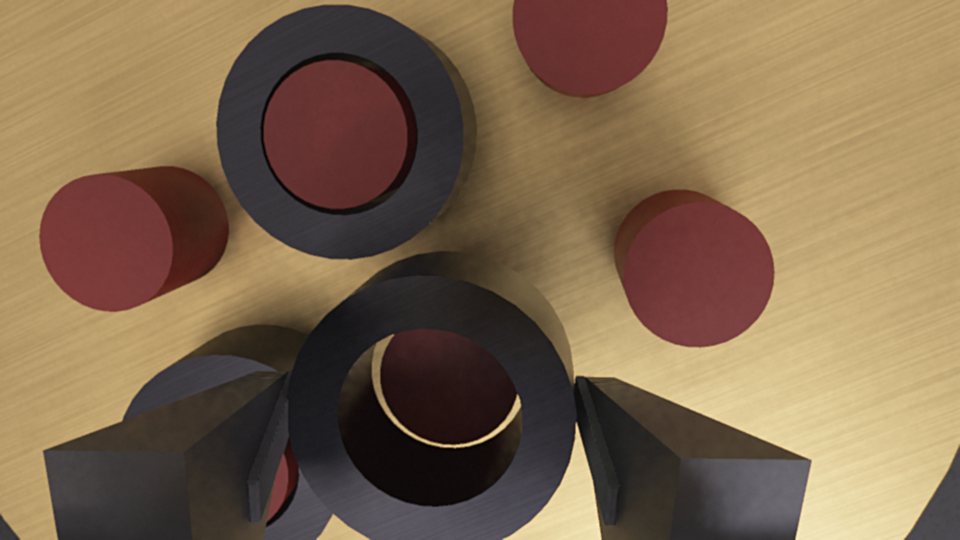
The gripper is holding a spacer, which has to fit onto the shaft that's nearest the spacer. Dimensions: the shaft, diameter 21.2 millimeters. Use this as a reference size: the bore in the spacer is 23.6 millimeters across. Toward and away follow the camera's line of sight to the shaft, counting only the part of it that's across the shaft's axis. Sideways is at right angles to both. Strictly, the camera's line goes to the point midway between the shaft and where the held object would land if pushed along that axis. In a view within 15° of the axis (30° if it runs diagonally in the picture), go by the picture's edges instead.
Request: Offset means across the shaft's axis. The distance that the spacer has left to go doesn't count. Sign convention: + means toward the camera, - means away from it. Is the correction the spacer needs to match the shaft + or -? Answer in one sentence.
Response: The correction is -.

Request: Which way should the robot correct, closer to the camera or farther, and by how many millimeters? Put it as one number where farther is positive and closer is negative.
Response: +1.0 mm
